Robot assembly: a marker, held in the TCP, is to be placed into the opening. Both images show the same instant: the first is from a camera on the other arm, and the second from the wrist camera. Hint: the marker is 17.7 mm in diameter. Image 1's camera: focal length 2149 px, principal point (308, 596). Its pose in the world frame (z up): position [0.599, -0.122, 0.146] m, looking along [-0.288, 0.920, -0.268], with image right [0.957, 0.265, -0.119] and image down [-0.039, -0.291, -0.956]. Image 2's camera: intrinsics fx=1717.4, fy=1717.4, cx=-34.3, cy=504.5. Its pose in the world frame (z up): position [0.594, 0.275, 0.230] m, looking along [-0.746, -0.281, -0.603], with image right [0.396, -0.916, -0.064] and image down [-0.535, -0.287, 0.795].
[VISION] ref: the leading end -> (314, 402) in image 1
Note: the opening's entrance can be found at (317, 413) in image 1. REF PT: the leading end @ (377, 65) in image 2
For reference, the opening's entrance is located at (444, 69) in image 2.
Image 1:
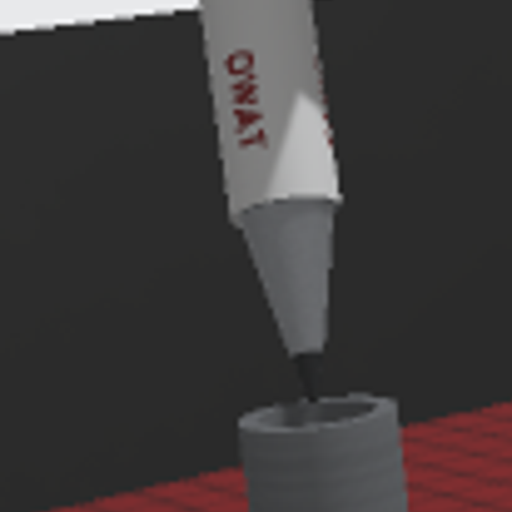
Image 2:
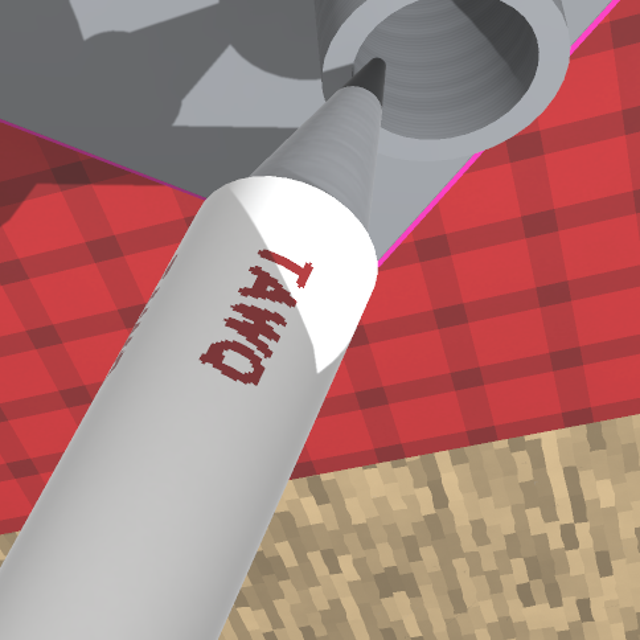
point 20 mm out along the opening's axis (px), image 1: (301, 285)
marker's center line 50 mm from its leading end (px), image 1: (269, 98)
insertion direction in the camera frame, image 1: [0.12, 0.96, 0.27]
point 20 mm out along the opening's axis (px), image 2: (465, 202)
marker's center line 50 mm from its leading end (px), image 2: (214, 393)
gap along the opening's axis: 0.5 mm
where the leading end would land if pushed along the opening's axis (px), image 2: (377, 62)
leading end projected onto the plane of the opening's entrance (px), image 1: (314, 405)
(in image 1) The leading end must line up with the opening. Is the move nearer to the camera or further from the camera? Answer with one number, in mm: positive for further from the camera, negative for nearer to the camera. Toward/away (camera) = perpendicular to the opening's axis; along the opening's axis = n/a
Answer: -7.0
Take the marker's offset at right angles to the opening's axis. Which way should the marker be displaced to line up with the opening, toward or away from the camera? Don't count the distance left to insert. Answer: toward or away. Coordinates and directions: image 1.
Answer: toward
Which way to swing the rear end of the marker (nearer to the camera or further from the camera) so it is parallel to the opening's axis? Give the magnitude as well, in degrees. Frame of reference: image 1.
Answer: nearer, 21°
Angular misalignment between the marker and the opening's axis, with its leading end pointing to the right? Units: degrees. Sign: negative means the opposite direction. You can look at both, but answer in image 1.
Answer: 1
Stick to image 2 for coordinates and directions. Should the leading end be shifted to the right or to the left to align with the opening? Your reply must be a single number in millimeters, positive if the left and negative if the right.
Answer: -6.5
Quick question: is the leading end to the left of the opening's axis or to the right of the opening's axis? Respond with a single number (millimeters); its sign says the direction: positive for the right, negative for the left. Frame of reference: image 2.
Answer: -6.5
